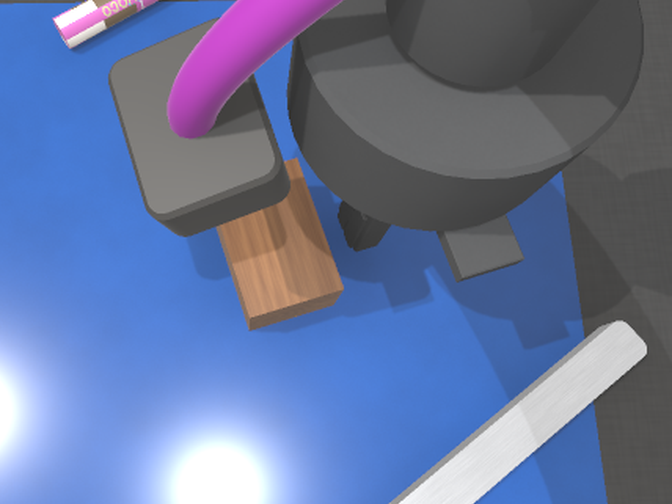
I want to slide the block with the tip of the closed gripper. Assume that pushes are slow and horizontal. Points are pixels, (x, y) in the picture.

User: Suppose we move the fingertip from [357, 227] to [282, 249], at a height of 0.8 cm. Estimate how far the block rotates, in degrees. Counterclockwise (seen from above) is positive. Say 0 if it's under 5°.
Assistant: 0
